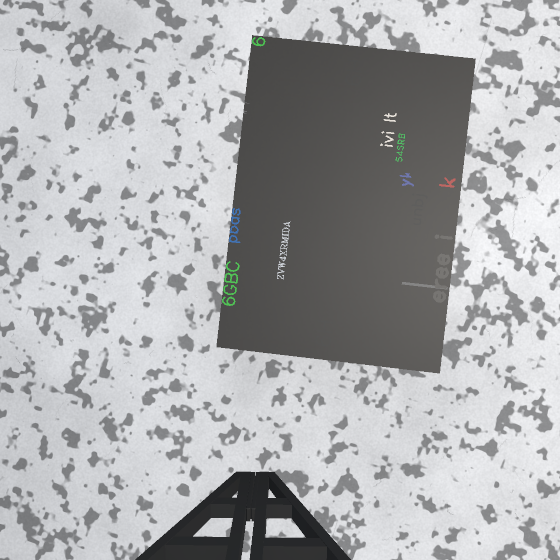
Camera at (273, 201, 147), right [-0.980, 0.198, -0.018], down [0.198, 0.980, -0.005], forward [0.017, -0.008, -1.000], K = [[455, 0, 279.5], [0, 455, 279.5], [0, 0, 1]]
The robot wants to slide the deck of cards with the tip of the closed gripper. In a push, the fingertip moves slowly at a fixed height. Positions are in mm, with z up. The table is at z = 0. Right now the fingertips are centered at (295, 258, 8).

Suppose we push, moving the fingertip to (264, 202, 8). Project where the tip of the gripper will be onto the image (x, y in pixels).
(320, 276)

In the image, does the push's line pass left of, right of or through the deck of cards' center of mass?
Through it

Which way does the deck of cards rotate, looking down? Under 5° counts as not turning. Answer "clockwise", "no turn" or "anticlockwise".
no turn
